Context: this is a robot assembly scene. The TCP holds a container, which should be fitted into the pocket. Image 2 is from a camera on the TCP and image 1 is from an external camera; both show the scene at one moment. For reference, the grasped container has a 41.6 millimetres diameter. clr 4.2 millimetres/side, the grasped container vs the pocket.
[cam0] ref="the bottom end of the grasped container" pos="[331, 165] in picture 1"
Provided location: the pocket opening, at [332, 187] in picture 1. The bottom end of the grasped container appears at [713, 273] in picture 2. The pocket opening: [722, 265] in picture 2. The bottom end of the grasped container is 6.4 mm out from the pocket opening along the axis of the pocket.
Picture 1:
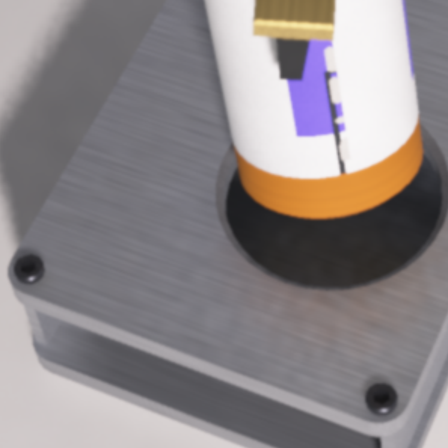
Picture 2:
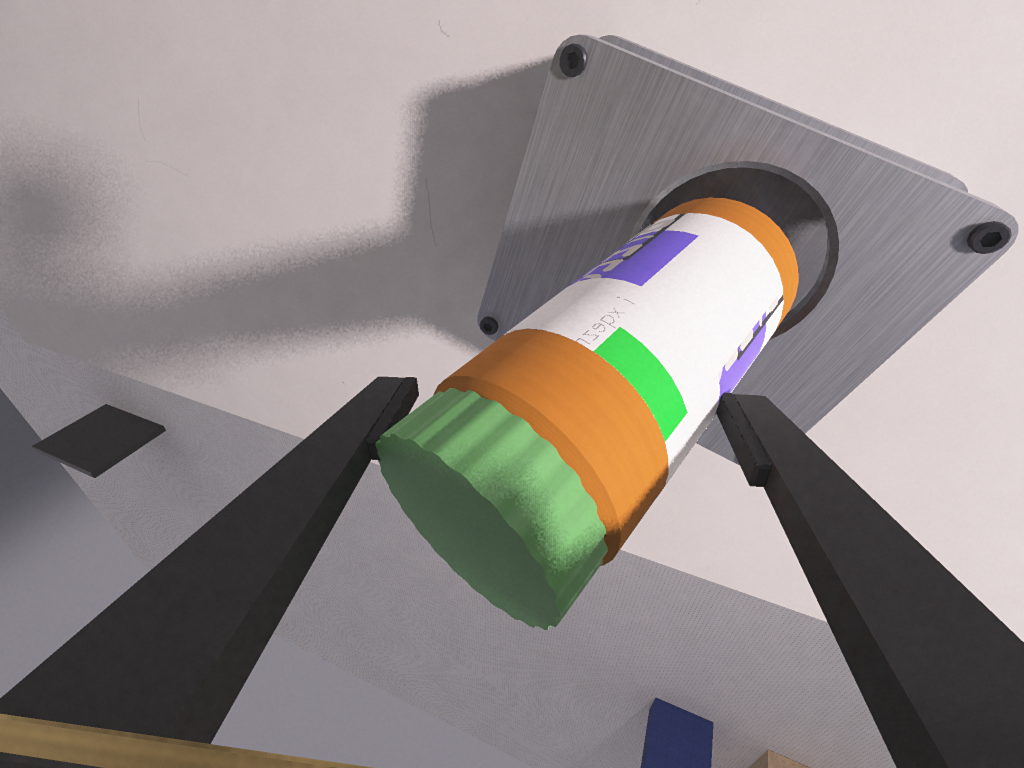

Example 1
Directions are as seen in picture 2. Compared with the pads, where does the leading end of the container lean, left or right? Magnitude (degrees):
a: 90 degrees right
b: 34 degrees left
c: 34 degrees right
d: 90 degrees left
c

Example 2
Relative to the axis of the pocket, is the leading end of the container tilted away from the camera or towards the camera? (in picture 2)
Towards

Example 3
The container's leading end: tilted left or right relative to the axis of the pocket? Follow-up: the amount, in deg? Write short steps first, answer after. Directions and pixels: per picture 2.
Leading end at [713, 273]
50 mm back along its center line: [616, 372]
If it were straight, that would be at [698, 372]
The difference has a component of 83.4 px left
At about 5.17 px/mm, that's 83.4 / 5.17 = 16.1 mm
Its tail end leans asin(16.1 / 50) = 19° that way, so its leading end points right
Answer: 19 degrees right
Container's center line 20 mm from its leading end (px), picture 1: [320, 93]
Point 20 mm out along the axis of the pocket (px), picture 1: [329, 137]
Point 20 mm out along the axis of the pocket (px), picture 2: [718, 295]
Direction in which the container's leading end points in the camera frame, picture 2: [0.64, -0.55, 0.53]
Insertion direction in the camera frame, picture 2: [0.38, -0.55, 0.74]
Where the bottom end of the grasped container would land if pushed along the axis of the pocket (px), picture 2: [715, 265]
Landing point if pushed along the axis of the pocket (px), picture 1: [332, 181]
